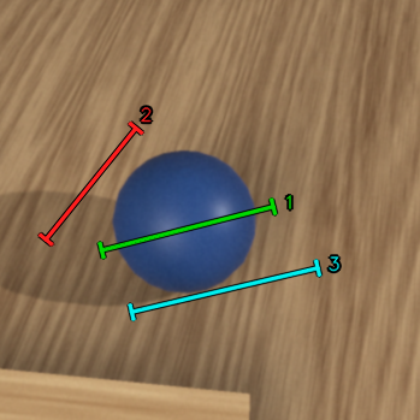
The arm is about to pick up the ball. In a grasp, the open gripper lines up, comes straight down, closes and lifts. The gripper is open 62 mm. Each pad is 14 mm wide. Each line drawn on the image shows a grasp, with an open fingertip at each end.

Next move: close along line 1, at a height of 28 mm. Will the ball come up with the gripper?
Yes
